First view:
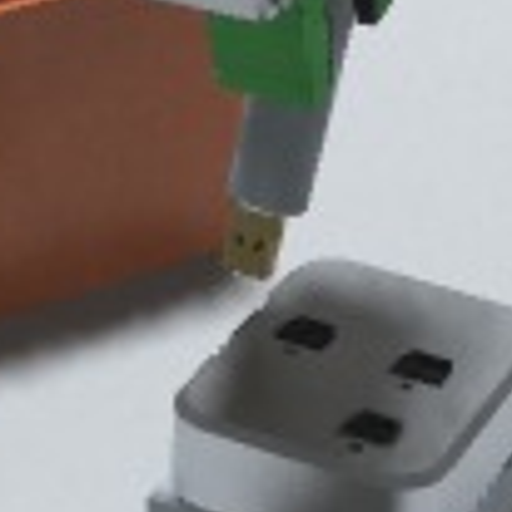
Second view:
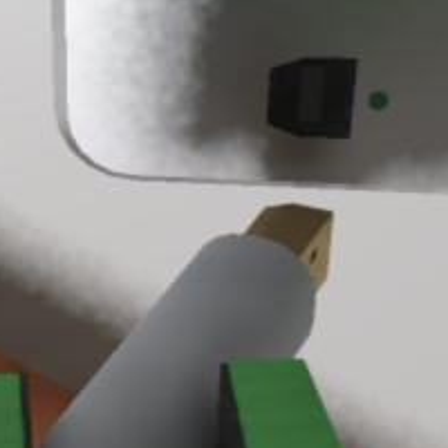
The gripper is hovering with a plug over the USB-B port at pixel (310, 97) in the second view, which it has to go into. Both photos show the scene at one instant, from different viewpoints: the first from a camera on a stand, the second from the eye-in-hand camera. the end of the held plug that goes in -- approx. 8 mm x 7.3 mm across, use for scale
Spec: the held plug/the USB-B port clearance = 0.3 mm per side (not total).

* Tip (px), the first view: (249, 270)
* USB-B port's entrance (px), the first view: (307, 332)
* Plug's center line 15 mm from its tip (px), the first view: (269, 187)
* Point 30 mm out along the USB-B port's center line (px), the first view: (319, 180)
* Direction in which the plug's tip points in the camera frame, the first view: [-0.19, 0.93, 0.32]
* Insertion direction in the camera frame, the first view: [0.00, 0.83, 0.55]
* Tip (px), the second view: (297, 236)
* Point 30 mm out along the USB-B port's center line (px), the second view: (298, 257)
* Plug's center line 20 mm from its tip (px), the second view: (223, 333)
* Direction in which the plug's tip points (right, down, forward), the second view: [0.53, -0.53, 0.66]
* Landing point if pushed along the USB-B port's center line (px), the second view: (300, 192)
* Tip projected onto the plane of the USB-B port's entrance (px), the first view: (247, 313)
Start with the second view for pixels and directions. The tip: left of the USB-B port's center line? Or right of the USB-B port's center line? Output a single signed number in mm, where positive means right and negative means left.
0
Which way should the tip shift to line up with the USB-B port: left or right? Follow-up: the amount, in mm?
0 mm
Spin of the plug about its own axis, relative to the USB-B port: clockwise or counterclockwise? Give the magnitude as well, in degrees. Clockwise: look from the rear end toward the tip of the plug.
0.0°
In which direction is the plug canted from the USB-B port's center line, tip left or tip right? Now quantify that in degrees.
18.0° right
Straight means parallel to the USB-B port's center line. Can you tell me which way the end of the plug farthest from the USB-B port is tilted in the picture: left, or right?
Left
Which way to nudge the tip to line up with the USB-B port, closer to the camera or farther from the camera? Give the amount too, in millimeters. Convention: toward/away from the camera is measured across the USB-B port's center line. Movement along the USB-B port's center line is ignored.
11 mm closer
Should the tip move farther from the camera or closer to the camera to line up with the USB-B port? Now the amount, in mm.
11 mm closer
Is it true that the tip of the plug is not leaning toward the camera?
Yes
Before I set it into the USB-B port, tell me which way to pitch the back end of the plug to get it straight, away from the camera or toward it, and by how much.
Away from the camera by 2.5°
